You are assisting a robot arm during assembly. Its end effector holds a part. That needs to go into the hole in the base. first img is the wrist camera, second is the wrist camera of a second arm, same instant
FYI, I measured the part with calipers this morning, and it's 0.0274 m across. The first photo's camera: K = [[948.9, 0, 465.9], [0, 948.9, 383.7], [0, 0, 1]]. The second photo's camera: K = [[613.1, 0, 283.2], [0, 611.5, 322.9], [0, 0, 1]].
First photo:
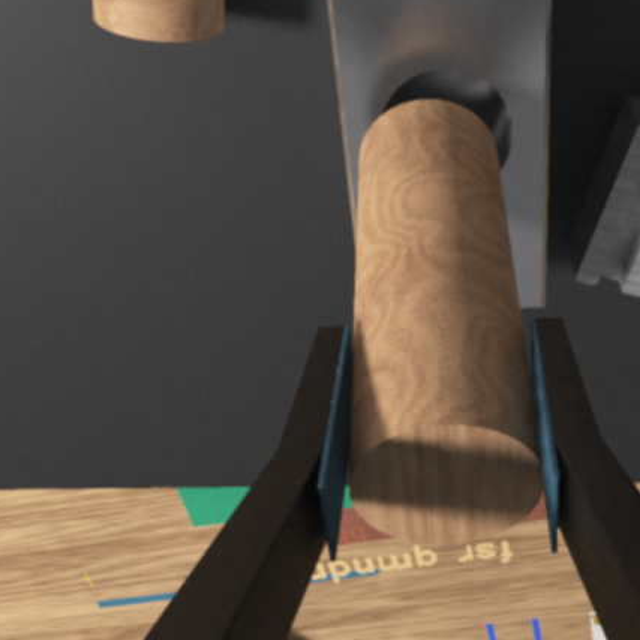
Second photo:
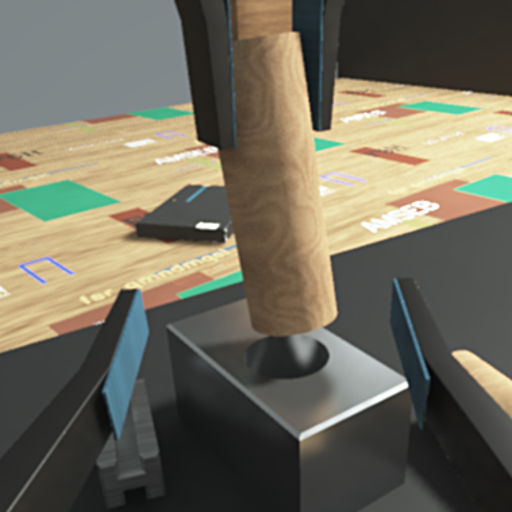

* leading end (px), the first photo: [428, 161]
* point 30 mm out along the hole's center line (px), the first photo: [446, 198]
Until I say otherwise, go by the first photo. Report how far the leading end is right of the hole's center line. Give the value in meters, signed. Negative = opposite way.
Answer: -0.0034
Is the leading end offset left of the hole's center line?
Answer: yes
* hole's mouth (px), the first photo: [446, 135]
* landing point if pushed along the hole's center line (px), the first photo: [429, 137]
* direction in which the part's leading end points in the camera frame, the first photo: [-0.06, -0.73, 0.69]
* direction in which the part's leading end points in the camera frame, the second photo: [0.16, 0.92, 0.37]
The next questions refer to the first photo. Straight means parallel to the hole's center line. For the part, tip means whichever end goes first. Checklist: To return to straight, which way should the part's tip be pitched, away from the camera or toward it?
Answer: The tip should be pitched 10° away from the camera.
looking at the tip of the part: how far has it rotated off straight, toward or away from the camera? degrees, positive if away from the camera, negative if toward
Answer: -10°
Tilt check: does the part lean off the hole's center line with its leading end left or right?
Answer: left
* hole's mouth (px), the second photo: [286, 355]
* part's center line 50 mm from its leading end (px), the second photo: [267, 158]
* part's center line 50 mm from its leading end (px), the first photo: [438, 336]
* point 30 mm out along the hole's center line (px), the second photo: [284, 270]
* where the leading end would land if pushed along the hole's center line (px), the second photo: [294, 351]
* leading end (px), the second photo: [294, 318]
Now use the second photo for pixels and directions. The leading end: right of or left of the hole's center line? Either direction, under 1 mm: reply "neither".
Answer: right
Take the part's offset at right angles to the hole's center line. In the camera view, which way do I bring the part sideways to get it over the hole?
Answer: To the left
